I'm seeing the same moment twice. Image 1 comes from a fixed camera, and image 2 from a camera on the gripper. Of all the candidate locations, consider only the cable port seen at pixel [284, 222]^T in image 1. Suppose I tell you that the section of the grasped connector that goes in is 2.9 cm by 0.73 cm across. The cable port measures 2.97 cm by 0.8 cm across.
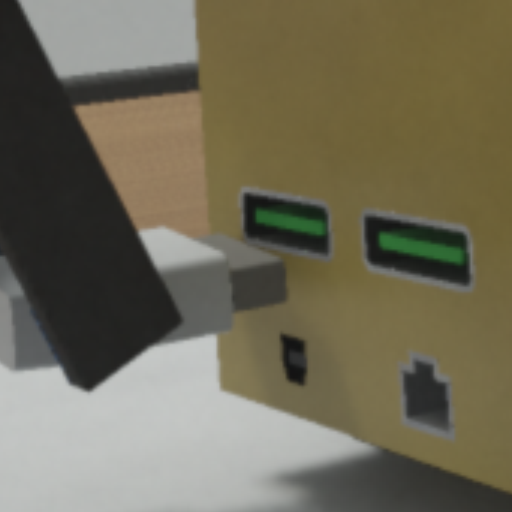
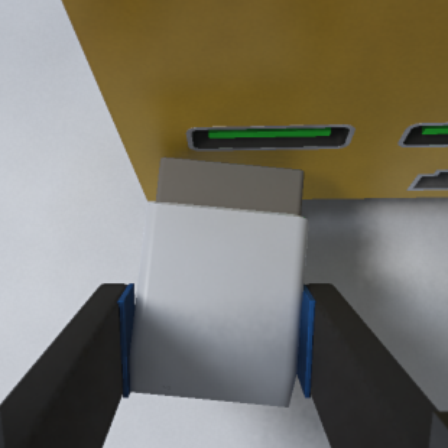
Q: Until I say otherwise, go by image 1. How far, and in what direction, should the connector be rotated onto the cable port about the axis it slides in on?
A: 2 degrees counterclockwise

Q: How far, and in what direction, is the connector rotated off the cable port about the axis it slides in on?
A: 2 degrees clockwise

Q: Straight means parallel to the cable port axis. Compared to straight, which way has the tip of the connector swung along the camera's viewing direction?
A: Toward the camera

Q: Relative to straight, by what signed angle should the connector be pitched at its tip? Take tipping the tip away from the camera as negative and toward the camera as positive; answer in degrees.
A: -6°

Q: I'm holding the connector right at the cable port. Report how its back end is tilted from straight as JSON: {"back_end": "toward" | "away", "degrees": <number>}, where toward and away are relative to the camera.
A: {"back_end": "away", "degrees": 6}

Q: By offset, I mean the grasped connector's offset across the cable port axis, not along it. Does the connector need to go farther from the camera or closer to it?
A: Closer to the camera, by 8.6 mm.

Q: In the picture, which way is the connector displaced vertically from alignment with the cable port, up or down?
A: Down
